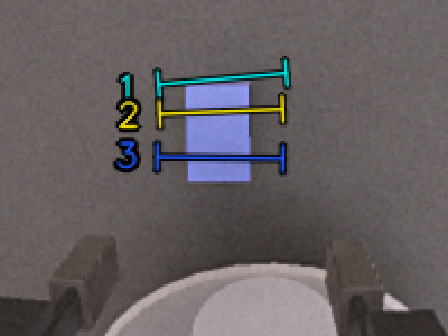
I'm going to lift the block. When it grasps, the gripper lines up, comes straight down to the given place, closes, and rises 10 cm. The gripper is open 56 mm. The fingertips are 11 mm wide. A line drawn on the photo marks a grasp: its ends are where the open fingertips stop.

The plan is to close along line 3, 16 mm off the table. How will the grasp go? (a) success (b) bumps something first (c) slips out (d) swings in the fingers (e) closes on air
a
